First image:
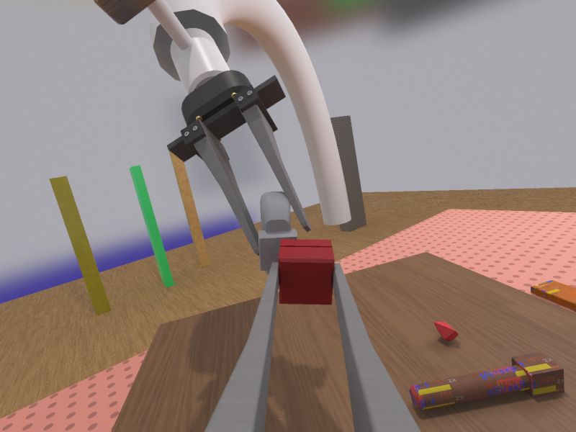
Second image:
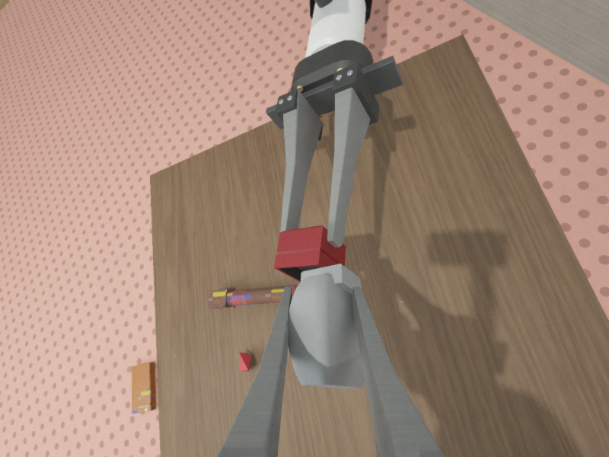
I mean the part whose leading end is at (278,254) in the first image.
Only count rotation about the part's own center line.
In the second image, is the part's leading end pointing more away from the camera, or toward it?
Away
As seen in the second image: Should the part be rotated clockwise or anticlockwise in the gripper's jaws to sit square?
Clockwise
